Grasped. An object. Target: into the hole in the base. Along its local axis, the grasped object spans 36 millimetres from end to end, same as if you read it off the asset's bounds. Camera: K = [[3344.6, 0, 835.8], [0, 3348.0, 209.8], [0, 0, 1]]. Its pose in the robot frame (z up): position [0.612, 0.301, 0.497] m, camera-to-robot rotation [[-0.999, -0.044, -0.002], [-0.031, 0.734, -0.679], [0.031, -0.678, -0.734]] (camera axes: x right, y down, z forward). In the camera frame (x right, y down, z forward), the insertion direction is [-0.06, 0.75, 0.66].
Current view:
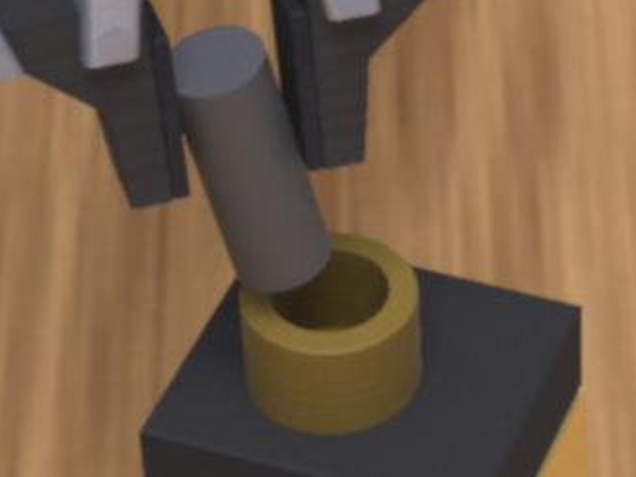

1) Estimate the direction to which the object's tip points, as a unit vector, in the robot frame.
[-0.16, 0.03, -0.99]
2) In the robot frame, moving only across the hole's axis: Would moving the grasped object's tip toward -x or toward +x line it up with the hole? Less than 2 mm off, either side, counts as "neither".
-x
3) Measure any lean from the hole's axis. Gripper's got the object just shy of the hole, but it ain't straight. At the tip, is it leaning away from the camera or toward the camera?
Away
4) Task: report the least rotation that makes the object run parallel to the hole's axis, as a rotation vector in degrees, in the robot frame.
[4, -11, -1]
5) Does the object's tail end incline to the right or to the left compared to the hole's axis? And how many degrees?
11° left
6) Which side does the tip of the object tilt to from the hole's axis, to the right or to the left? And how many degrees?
11° right
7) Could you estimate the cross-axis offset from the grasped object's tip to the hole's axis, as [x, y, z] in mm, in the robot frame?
[-5.6, -2.4, -0.4]
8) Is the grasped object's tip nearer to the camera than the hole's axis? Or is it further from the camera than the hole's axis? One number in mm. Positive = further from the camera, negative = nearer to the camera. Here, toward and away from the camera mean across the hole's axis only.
-1.4
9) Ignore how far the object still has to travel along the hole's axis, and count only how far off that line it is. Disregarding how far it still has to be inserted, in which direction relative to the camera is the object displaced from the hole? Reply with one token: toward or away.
toward
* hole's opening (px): (328, 290)
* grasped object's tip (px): (282, 255)
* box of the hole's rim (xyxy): [268, 249, 389, 332]
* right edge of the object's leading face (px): (331, 245)
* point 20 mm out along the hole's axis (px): (322, 180)
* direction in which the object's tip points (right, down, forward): [0.13, 0.70, 0.70]
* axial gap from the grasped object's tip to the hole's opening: 8.3 mm
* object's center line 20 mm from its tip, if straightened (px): (274, 142)
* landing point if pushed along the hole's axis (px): (285, 300)
